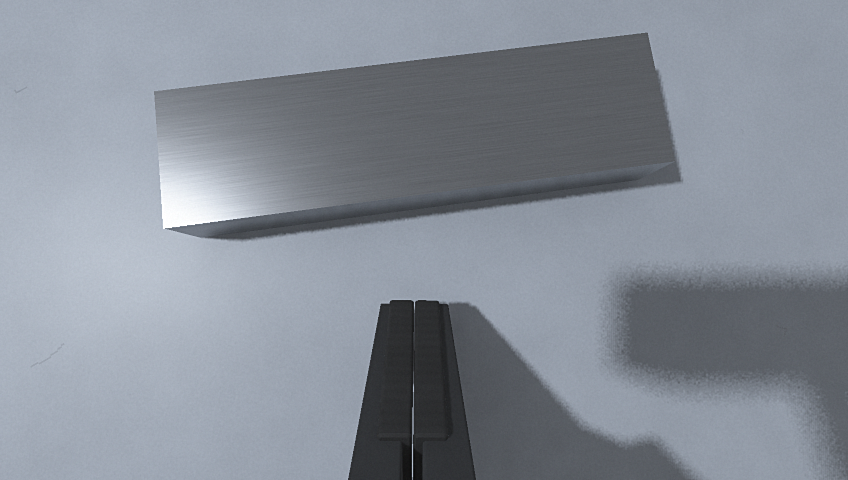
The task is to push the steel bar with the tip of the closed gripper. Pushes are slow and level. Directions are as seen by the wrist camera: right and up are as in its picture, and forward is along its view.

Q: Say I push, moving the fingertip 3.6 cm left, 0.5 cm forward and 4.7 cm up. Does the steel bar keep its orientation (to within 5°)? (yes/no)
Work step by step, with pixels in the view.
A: The push goes from (414, 329) to (286, 159).
In the view, it goes mostly up.
The center of mass is at (415, 139).
The push's line passes left of the center of mass.
Pushing up, left of the center of mass, turns it clockwise.
Answer: no

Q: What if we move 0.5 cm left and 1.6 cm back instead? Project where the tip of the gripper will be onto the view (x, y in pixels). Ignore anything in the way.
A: (391, 344)

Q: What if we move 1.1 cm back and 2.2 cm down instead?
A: (413, 427)
